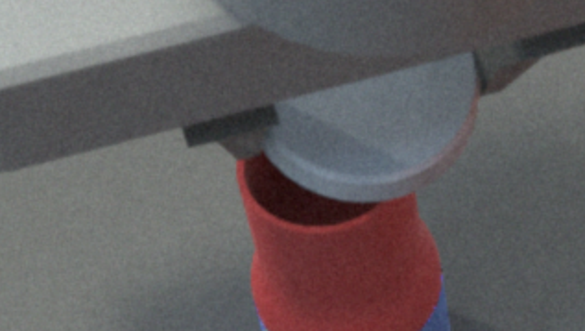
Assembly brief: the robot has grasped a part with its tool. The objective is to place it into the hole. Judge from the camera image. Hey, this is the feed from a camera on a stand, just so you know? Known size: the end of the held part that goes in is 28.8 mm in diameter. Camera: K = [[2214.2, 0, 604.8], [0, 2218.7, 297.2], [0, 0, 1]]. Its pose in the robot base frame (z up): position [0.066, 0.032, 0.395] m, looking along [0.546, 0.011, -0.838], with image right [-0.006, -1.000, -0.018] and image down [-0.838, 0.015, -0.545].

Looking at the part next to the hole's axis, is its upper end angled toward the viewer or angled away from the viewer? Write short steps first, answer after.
If it were straight, the part would be seen about 38° from end-on
It's seen about 26° from end-on
Its upper end leans 38 - 26 = 12° toward the viewer, so its lower end points away from the viewer
Answer: Toward
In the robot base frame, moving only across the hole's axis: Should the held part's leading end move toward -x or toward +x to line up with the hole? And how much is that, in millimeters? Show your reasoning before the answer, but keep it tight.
Move to the right ≈ -7.8 mm, along [0.21, -0.98, 0.00]
Move away from the viewer ≈ -0.6 mm, along [0.98, 0.21, 0.00]
x: -7.8 × 0.21 + -0.6 × 0.98 = -2.2 mm
Answer: 2.2 mm -x
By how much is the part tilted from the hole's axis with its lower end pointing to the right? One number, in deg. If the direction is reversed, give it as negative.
-5
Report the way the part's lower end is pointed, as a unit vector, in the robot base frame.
[0.20, 0.13, -0.97]
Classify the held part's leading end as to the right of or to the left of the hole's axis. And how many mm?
7.8 mm right
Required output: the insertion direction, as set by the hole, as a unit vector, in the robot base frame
[0.00, 0.00, -1.00]
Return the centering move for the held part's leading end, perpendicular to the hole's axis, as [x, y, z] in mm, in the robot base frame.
[-2.2, 7.5, 0.0]
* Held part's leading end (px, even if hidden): (361, 138)
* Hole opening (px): (322, 161)
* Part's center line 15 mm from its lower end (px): (363, 101)
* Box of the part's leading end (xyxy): [293, 78, 429, 199]
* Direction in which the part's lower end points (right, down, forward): [-0.12, 0.37, 0.92]
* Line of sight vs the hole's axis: 37 degrees
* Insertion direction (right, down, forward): [0.02, 0.55, 0.84]
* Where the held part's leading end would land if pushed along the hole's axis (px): (364, 151)
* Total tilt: 14 degrees
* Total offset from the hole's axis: 7.8 mm
